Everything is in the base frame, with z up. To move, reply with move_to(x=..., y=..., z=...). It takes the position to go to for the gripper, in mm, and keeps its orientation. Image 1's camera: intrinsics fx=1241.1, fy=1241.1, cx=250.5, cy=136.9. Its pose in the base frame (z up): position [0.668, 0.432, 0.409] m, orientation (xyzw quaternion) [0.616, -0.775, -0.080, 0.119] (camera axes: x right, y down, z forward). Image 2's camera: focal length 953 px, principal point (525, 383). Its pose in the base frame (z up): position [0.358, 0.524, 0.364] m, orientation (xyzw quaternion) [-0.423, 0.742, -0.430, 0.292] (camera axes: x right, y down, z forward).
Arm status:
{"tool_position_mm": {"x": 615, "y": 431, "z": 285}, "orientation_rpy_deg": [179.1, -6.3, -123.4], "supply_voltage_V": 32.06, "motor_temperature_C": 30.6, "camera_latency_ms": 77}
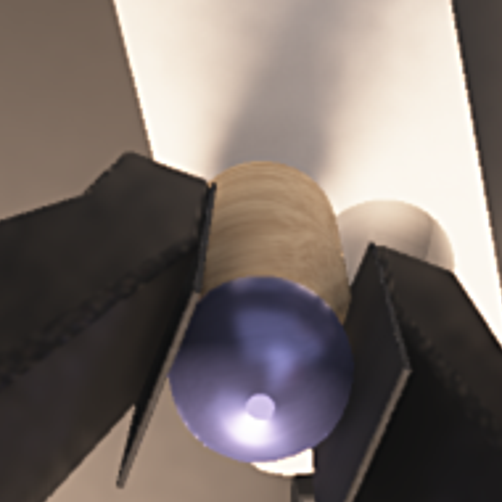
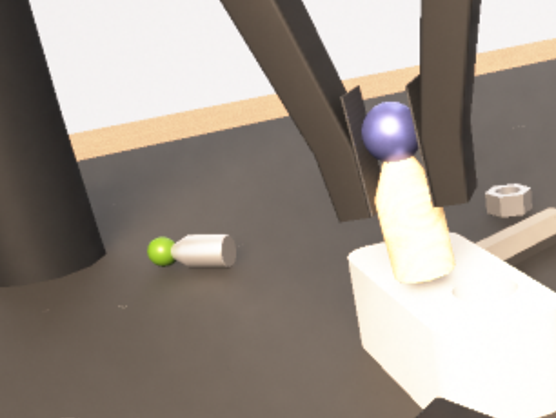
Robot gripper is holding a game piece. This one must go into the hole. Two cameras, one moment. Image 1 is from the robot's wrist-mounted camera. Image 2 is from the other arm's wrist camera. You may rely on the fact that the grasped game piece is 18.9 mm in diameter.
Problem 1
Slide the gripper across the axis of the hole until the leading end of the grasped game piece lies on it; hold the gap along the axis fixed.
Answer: move_to(x=604, y=417, z=285)
